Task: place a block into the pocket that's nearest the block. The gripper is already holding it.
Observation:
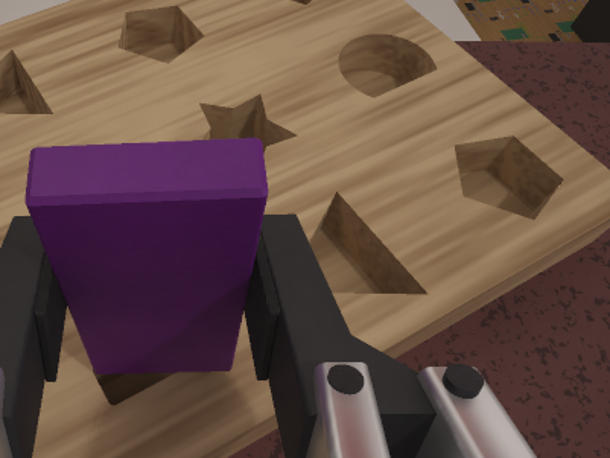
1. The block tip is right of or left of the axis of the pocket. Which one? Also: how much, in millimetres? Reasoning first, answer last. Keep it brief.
Bottom at (162, 353), pocket at (162, 355)
Gap along the axis ≈ 1.1 mm
Pushed straight in, it lands at (162, 355)
Its miss has a component of 0.1 px right
Scale that way ≈ 4.08 px/mm
Offset = 0.1 / 4.08 = 0.0 mm
So: 0.0 mm

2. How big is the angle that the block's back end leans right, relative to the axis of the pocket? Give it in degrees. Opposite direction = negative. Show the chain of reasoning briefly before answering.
Bottom at (162, 353)
50 mm back along its center line: (152, 252)
If it were straight, that would be at (167, 246)
The difference has a component of 14.6 px left
At about 5.82 px/mm, that's 14.6 / 5.82 = 2.5 mm
Its back end leans asin(2.5 / 50) = 3° that way, so its bottom points right
So: -3

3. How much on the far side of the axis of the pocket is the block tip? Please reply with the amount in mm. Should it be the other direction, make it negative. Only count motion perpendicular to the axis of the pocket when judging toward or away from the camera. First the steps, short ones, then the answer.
Bottom at (162, 353), pocket at (162, 355)
Gap along the axis ≈ 1.1 mm
Pushed straight in, it lands at (162, 355)
Its miss has a component of 0.2 px towards the camera
Scale that way ≈ 3.85 px/mm
Offset = 0.2 / 3.85 = 0.1 mm
So: -0.1

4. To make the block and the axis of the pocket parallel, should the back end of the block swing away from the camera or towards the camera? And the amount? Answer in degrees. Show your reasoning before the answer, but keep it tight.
Bottom at (162, 353)
50 mm back along its center line: (152, 252)
If it were straight, that would be at (167, 246)
The difference has a component of 6.7 px towards the camera
At about 4.97 px/mm, that's 6.7 / 4.97 = 1.3 mm
Its back end leans asin(1.3 / 50) = 1° that way, so its bottom points away from the camera
So: Away, 1°

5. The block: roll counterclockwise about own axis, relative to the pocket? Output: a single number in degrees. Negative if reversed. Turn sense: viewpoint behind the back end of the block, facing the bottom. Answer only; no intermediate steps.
-29

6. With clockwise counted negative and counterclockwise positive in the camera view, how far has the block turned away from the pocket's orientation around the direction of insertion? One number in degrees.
-29°
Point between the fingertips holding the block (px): (154, 250)
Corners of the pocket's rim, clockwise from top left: (90, 368), (208, 306), (232, 342), (111, 407)
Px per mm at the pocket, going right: 4.1
